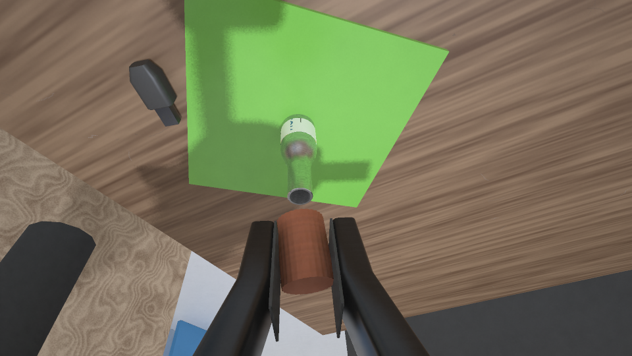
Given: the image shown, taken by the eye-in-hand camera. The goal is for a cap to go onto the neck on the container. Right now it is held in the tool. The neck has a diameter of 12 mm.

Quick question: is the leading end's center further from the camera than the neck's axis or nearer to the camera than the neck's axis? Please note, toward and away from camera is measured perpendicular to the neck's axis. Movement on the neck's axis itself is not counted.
nearer

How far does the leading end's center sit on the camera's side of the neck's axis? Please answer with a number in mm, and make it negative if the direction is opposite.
+11.1

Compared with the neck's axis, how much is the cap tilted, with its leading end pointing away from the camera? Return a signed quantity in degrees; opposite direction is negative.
-8
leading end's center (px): [299, 221]
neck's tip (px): [300, 196]
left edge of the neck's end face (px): [287, 197]
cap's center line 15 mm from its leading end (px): [304, 258]
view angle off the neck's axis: 49°
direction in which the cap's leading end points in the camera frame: [-0.14, -0.79, 0.60]
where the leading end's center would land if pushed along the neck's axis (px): [298, 180]
